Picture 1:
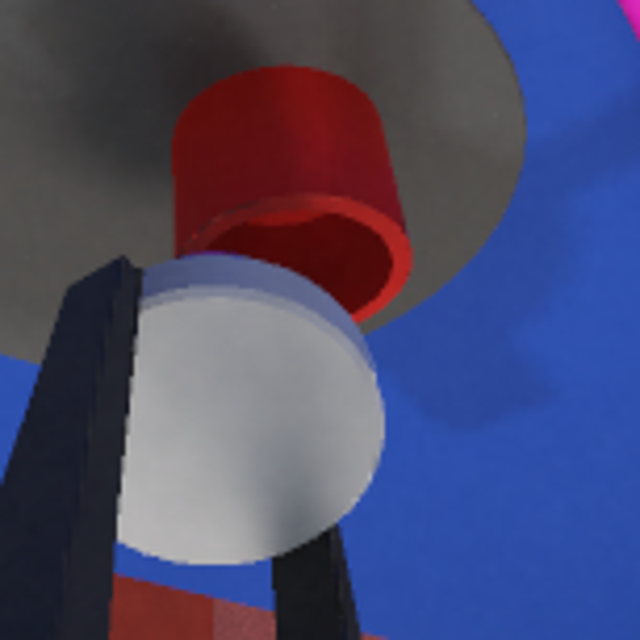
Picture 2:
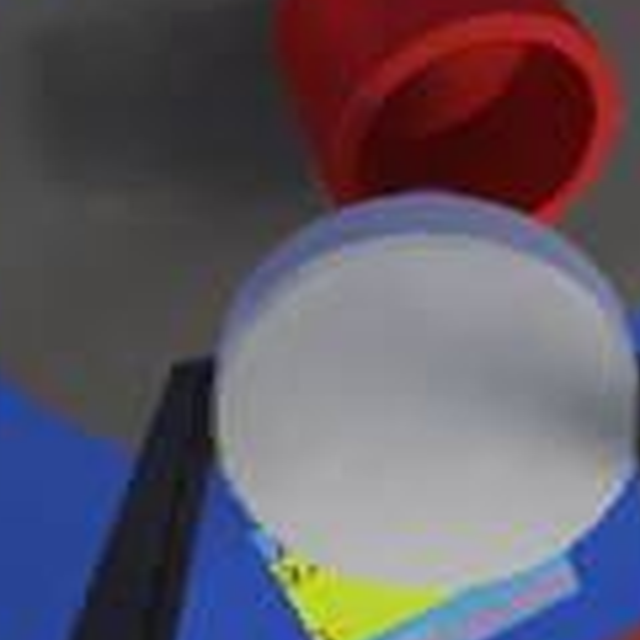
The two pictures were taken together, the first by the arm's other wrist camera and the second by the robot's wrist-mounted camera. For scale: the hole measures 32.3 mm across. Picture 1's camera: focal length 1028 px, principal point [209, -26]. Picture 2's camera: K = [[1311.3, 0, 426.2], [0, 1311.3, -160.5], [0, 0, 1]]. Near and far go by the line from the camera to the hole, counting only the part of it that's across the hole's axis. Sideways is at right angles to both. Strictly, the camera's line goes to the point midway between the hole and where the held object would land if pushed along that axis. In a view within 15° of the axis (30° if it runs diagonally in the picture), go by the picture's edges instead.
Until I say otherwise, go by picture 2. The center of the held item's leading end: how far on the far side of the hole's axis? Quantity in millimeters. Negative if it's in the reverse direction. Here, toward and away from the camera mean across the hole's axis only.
4.7

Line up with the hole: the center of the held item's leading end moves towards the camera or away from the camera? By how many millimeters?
4.7 mm towards

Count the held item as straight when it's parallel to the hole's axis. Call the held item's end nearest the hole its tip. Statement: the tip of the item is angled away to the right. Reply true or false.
true

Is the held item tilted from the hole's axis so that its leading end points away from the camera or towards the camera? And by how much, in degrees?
16.2° away

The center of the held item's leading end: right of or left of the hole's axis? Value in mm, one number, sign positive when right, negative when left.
-13.1

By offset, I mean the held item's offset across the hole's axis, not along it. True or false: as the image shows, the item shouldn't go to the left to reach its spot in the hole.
True
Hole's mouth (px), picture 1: [293, 273]
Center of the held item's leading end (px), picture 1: [213, 325]
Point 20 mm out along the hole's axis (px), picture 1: [307, 389]
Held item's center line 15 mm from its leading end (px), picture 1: [214, 394]
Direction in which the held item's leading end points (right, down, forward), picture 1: [0.00, -0.30, 0.95]
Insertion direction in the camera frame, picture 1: [-0.04, -0.62, 0.78]
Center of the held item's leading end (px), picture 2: [426, 284]
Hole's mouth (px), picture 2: [478, 145]
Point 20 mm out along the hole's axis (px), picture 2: [542, 258]
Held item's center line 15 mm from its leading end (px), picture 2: [426, 372]
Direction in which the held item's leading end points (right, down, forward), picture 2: [0.00, -0.30, 0.95]
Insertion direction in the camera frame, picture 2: [-0.32, -0.44, 0.84]
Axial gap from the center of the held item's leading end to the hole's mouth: 11.3 mm
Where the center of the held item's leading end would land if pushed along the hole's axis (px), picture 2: [397, 219]
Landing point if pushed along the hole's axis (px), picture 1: [210, 262]
